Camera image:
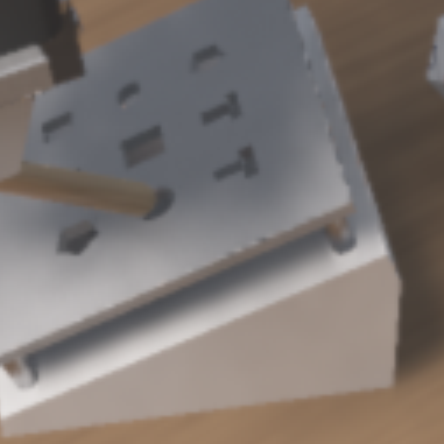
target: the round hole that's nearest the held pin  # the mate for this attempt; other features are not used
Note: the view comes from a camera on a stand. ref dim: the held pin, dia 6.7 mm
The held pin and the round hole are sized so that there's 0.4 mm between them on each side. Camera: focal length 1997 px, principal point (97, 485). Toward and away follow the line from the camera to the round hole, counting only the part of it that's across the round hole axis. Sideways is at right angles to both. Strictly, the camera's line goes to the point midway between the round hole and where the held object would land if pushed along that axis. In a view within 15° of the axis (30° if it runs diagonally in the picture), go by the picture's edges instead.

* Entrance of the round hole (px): (154, 203)
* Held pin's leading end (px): (152, 201)
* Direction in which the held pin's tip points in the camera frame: [0.86, 0.08, 0.50]
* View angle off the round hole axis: 50.7°
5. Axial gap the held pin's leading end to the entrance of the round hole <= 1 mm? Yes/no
Yes
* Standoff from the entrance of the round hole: 0.1 cm
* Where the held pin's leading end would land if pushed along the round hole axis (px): (154, 204)
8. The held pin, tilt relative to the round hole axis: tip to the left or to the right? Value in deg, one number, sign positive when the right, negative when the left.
40.0
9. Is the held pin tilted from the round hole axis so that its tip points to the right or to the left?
Right
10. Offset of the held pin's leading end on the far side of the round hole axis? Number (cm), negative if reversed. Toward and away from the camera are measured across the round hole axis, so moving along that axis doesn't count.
0.0
